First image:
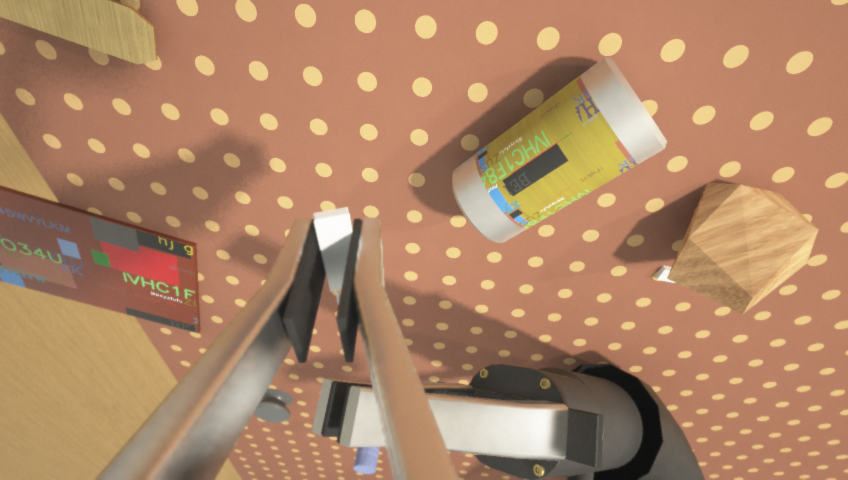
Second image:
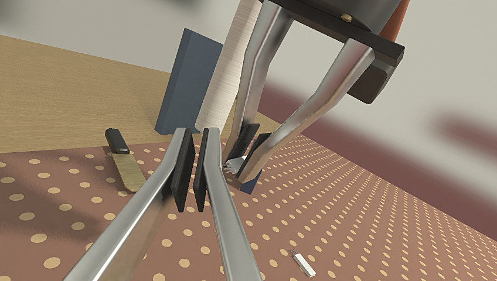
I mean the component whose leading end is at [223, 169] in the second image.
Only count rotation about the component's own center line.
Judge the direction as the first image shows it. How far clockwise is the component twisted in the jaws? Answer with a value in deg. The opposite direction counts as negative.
-16.4
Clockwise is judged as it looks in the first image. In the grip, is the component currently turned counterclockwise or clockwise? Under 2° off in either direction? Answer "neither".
counterclockwise
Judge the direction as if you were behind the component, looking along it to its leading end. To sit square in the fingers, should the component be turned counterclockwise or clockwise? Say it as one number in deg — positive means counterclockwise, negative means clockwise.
-16.4
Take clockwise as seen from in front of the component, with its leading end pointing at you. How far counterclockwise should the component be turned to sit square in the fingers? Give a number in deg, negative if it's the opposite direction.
16.4
